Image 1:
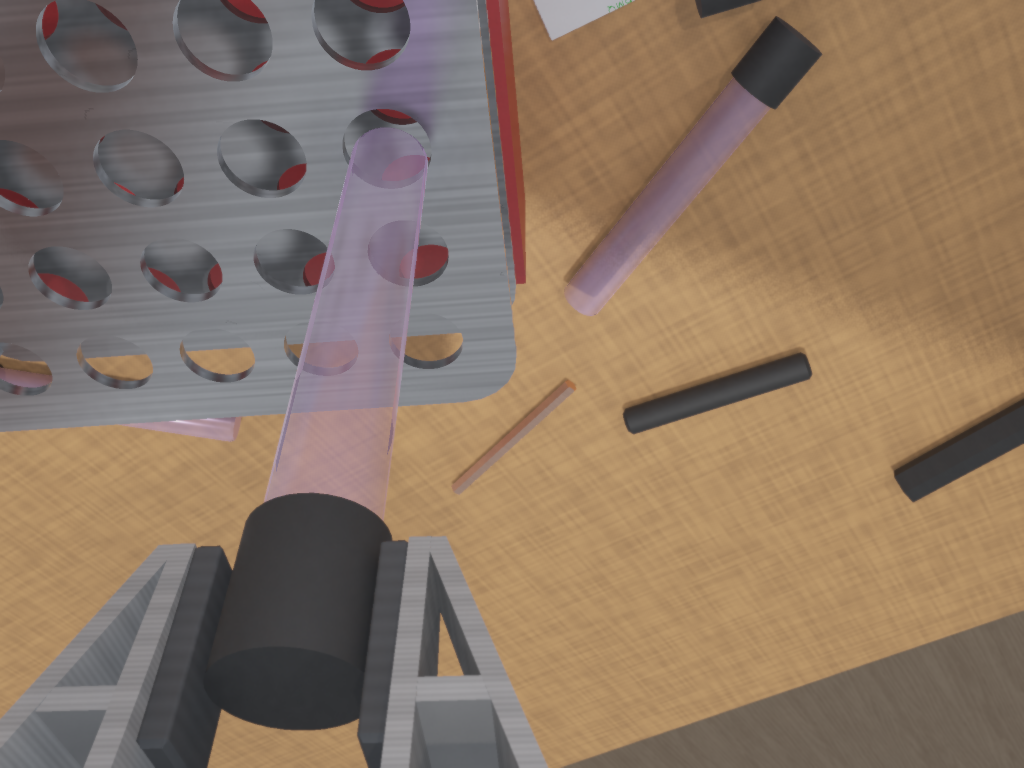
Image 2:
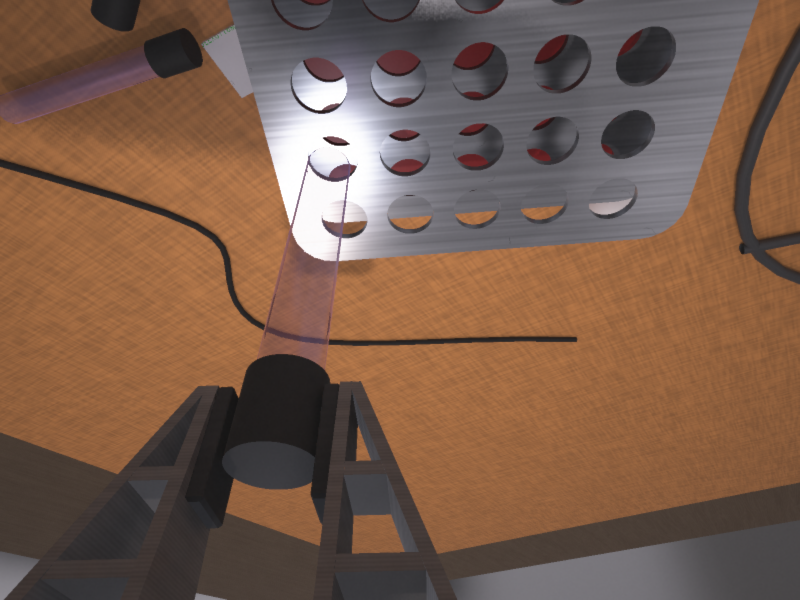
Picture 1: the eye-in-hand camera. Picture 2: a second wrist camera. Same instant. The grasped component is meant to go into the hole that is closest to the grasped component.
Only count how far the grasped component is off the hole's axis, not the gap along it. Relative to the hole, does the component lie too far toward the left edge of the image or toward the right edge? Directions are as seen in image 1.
It lies too far toward the right edge.
